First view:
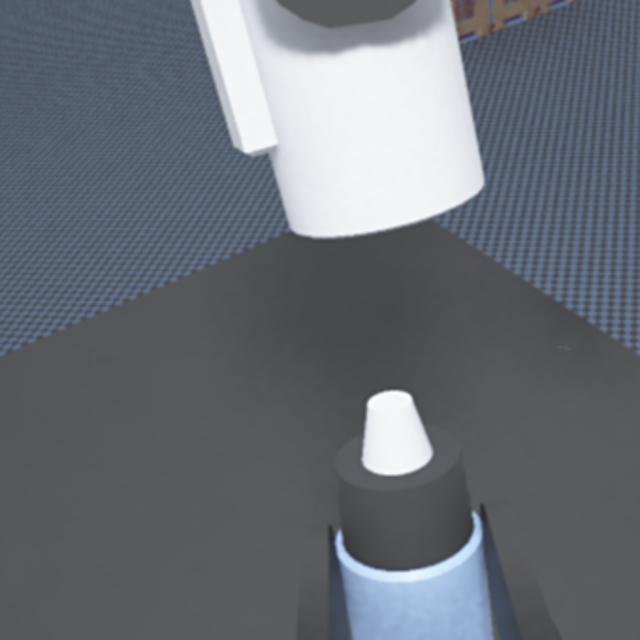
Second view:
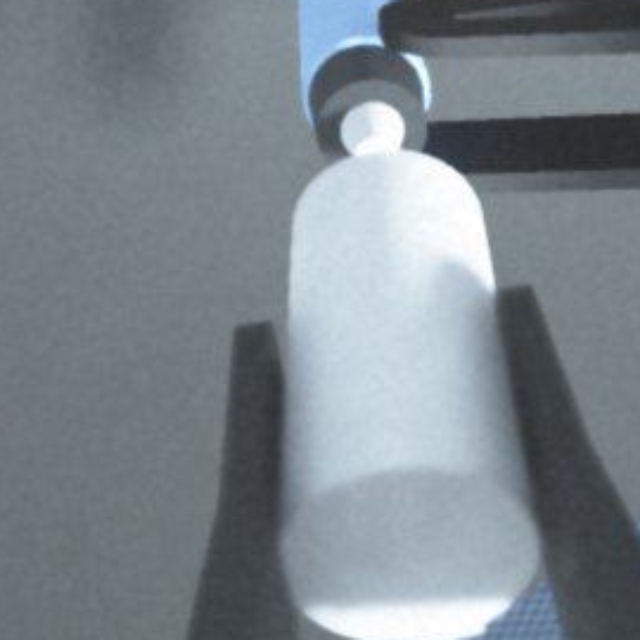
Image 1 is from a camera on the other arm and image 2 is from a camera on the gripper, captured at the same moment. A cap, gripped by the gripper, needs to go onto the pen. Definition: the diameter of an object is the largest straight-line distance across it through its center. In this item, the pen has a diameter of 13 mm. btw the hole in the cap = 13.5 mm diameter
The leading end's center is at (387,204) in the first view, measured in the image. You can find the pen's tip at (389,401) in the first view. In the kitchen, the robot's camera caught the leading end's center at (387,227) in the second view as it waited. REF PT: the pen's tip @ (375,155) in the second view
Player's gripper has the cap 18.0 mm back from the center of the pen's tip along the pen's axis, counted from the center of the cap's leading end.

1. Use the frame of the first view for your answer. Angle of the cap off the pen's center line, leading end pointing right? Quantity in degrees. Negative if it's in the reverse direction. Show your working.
Leading end at (387,204)
10 mm back along its center line: (358,81)
If it were straight, that would be at (370,79)
The difference has a component of 12.7 px left
At about 12.86 px/mm, that's 12.7 / 12.86 = 1.0 mm
Its tail end leans asin(1.0 / 10) = 6° that way, so its leading end points right
Answer: 6
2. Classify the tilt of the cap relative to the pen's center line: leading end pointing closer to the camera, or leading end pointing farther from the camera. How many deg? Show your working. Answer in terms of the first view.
If it were straight, the cap would be seen about 74° from end-on
It's seen about 76° from end-on
Its tail end leans 76 - 74 = 2° farther from the camera, so its leading end points closer to the camera
Answer: Closer, 2°
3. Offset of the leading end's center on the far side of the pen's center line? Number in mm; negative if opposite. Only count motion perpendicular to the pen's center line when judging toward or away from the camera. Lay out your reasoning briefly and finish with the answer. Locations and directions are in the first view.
The first view: leading end at (387,204), pen at (389,401)
The second view: leading end at (387,227), pen at (375,155)
Let g be the gap along the axis, d the offset away from the first view's camera, and s the offset to the right in the first view
s ≈ 2.1 mm
In the first view it looks 16.1 mm out along the axis: 0.89 g + 0.46 d - 0.01 s = 16.1
In the second view it looks 0.0 mm across the axis (right is positive): -0.99 d + 0.14 s = 0.0
Solving: g = 18.0 mm, d = 0.3 mm
Answer: 0.3
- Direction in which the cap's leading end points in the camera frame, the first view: [0.22, 0.89, 0.41]
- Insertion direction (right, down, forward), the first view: [0.12, 0.89, 0.45]
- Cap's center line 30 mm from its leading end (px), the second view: (404,495)
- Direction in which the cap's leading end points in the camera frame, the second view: [-0.06, -0.53, 0.84]
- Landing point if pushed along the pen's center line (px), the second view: (373,136)
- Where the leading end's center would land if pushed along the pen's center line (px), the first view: (412,397)
